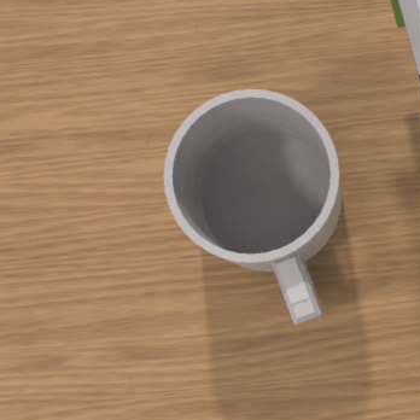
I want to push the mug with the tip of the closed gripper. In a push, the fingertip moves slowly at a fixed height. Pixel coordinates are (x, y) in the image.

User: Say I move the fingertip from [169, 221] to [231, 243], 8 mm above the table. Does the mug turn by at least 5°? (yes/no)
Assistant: yes
